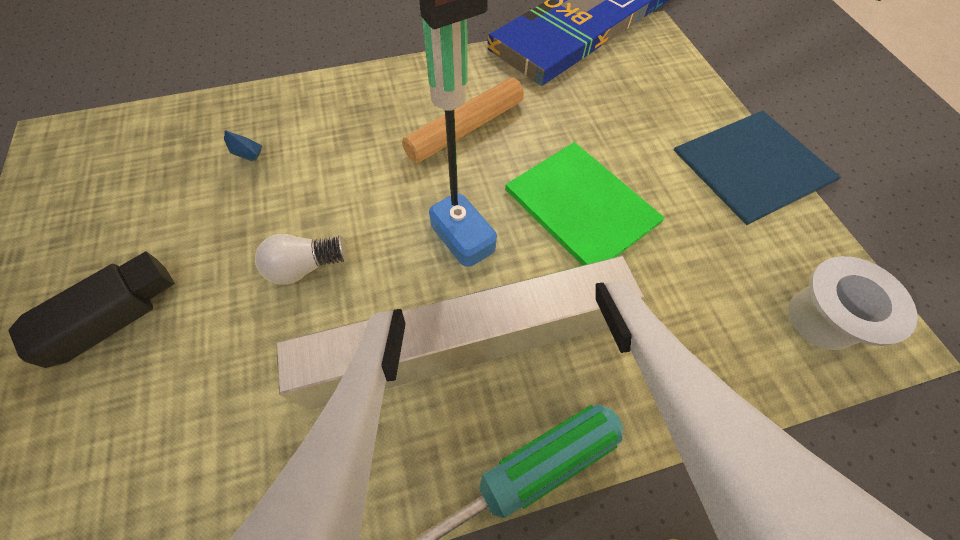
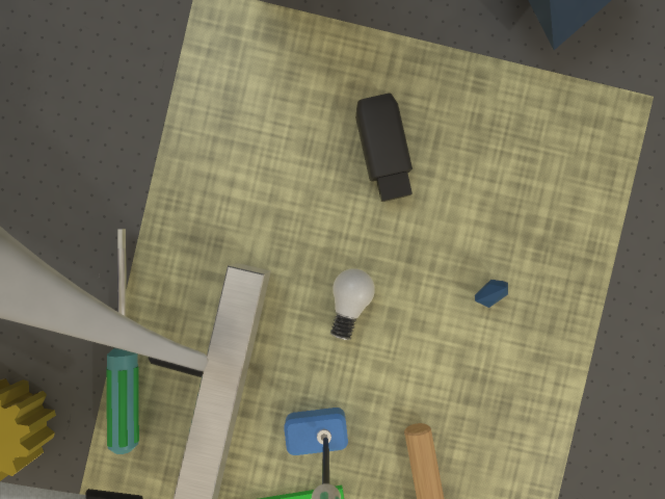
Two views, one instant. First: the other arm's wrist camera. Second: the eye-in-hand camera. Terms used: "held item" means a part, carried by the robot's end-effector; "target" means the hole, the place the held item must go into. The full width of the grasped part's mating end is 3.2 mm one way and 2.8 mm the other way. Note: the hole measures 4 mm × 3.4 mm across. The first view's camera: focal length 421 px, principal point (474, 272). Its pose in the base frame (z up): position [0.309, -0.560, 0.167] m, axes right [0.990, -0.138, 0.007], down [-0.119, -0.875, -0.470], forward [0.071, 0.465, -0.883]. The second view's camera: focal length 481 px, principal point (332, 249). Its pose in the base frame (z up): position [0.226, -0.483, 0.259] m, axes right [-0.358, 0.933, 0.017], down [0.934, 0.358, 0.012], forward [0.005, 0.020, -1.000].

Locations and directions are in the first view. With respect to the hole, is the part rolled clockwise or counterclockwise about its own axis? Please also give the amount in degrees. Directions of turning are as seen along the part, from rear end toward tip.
Hard to tell from this view: somewhere between 29 degrees clockwise and 10 degrees counterclockwise. A closer look or another angle would help.
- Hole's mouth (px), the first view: (457, 212)
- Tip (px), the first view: (454, 203)
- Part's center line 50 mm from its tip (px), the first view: (449, 110)
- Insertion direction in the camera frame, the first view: [-0.01, 0.47, 0.88]
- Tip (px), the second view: (325, 440)
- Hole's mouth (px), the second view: (324, 437)
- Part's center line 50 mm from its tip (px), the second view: (326, 491)
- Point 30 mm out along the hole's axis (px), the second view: (324, 464)
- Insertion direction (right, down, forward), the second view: [-0.02, -0.01, 1.00]
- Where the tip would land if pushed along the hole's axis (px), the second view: (325, 435)
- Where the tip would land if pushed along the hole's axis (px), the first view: (455, 211)
